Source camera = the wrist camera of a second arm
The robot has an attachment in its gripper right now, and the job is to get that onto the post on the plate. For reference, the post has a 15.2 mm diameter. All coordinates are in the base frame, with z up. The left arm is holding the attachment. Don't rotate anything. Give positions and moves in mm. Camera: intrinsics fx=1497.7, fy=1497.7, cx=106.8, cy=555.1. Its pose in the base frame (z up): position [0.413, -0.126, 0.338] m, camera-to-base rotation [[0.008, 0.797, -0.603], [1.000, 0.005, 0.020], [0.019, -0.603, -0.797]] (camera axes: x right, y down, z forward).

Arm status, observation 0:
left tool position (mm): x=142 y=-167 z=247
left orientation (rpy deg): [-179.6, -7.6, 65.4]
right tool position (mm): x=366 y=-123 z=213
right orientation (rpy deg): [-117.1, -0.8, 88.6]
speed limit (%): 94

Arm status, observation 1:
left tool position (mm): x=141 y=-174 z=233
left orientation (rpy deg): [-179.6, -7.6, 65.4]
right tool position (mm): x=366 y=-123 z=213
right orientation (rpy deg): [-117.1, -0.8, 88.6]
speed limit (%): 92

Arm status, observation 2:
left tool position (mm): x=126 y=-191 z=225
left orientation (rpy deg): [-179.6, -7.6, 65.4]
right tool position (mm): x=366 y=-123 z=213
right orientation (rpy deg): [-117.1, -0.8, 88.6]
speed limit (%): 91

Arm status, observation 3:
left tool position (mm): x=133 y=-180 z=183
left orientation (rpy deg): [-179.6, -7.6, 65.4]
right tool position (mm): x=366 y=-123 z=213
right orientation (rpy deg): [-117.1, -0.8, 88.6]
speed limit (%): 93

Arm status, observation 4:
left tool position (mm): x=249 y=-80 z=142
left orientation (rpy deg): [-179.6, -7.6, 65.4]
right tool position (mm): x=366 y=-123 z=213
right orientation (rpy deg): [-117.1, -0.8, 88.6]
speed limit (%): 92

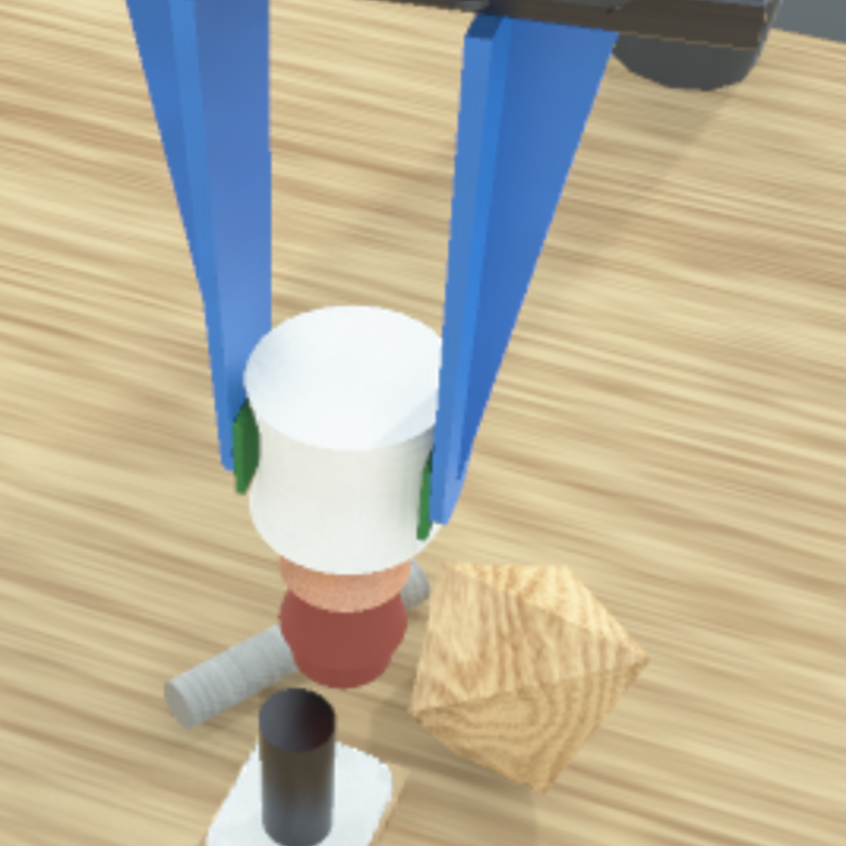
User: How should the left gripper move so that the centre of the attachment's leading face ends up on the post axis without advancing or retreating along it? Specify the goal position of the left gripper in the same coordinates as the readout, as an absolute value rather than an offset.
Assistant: x=260 y=-90 z=142
